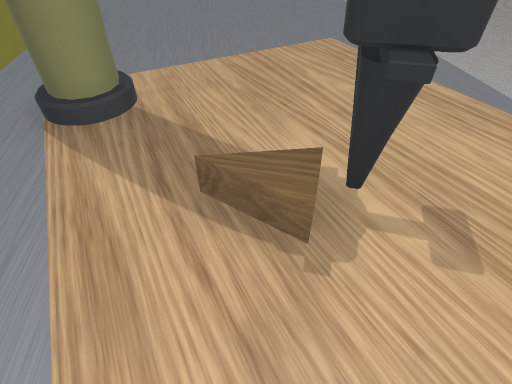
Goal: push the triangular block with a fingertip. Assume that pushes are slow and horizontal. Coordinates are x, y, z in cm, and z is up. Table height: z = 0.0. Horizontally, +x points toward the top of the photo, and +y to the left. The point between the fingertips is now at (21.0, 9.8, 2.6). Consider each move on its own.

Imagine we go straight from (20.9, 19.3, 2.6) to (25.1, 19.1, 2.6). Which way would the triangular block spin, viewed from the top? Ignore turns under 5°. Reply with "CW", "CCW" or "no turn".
CW

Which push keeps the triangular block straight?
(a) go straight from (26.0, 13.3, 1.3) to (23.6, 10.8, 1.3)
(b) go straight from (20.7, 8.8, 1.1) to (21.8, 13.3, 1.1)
(b)

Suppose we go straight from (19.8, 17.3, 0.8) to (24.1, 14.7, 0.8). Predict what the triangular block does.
It slides, and turns clockwise by about 60° (seen from above).

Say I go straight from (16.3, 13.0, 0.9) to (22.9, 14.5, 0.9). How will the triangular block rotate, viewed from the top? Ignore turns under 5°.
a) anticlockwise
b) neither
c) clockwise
a

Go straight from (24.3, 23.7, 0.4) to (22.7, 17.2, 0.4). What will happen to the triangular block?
It slides along with almost no turn.

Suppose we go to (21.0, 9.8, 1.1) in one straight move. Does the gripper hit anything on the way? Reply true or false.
false

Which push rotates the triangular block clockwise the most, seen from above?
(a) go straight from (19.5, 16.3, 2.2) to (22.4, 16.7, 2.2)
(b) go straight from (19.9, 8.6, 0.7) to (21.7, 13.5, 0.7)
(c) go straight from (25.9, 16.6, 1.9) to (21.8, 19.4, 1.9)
(a)

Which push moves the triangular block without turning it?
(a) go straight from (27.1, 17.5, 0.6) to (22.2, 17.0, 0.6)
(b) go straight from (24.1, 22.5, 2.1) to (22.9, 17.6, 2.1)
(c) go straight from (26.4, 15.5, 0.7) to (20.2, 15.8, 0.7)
(b)

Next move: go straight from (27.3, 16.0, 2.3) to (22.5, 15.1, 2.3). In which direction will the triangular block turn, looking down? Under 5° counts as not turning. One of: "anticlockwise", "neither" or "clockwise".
anticlockwise

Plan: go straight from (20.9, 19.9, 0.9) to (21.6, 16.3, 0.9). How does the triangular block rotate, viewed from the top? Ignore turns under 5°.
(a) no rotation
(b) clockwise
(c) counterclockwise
b

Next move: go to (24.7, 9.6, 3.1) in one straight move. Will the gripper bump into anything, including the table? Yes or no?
No

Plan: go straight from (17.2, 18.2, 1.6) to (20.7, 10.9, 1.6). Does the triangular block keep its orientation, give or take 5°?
No

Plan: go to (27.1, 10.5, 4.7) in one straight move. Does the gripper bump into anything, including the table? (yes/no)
no
